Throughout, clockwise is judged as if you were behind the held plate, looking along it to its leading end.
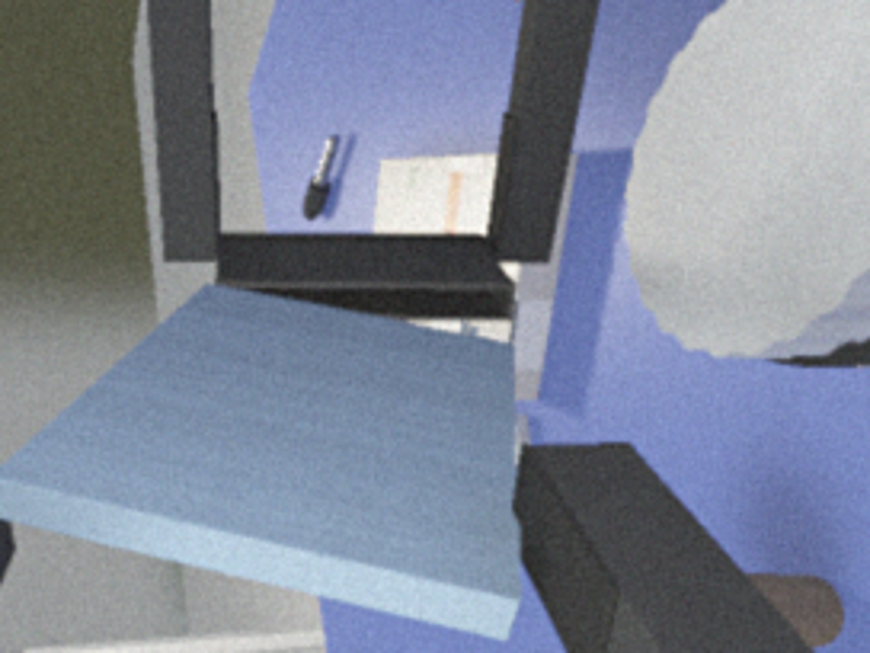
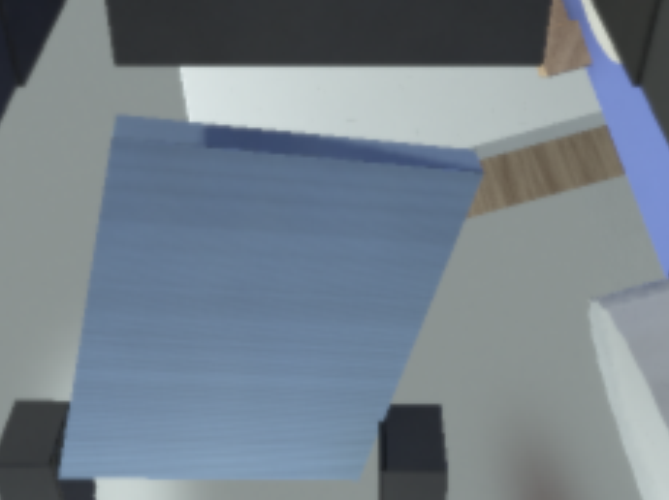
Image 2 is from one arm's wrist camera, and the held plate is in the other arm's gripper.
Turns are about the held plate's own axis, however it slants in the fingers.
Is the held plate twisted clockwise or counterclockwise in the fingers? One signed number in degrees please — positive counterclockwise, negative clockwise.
-8.4
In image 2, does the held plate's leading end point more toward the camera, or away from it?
Toward
